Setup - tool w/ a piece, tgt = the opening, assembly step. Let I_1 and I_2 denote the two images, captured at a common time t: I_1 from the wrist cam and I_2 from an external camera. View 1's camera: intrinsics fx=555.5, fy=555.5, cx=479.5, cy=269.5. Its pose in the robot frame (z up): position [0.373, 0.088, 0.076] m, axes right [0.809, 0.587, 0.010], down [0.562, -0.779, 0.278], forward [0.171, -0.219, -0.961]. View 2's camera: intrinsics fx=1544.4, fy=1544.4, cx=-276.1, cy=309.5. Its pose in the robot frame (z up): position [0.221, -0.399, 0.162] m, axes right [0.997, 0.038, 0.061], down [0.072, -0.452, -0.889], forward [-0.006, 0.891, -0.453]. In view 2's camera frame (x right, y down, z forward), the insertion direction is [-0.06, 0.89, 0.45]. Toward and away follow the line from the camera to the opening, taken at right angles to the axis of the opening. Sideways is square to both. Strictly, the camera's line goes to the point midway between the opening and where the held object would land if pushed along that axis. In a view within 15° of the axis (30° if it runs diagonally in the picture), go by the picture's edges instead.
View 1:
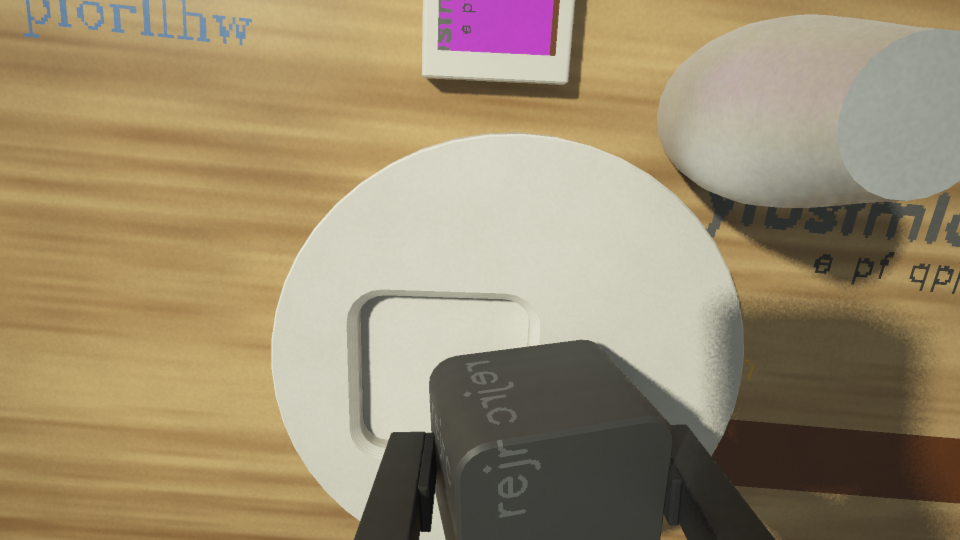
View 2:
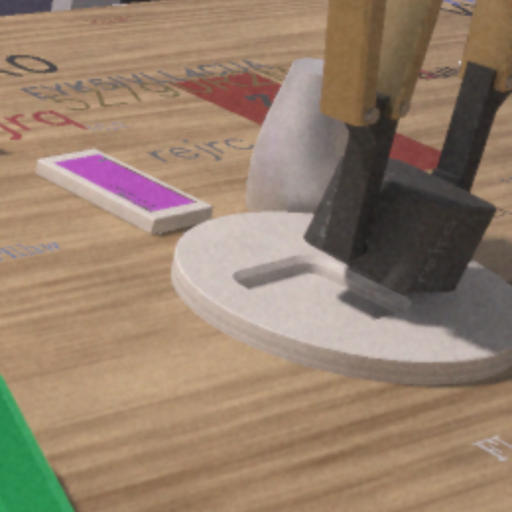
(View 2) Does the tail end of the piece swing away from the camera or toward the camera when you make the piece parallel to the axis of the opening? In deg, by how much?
9° toward

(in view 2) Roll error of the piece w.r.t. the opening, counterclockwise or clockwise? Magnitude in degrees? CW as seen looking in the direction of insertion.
4° counterclockwise

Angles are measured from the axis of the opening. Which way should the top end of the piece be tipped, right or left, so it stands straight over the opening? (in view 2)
It should be tipped left.

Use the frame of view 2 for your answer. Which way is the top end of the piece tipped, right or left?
It's tipped right.

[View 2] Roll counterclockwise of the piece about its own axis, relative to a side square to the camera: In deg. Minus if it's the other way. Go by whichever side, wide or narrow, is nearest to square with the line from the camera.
-25

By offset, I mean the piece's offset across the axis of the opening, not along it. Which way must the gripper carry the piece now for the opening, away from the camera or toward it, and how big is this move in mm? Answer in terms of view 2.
Toward the camera, 11.1 mm.

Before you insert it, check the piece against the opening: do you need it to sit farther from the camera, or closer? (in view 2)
Closer

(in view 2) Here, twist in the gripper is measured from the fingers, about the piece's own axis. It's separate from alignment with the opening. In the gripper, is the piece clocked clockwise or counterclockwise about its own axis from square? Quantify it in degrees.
1° clockwise
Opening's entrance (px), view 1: (442, 380)
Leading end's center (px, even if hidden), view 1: (517, 423)
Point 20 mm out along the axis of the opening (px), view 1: (436, 429)
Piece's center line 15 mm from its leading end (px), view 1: (540, 469)
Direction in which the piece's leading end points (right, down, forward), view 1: [-0.23, -0.34, 0.91]
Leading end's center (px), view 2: (377, 265)
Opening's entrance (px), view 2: (321, 289)
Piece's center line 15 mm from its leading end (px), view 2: (399, 221)
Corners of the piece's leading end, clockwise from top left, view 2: (298, 238), (359, 239), (457, 291), (398, 293)
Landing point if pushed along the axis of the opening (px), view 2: (371, 287)
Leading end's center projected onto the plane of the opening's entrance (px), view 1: (515, 405)

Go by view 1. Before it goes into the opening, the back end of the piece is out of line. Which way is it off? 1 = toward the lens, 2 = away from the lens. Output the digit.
2

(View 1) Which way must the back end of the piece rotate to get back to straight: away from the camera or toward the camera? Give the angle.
Toward the camera, 5°
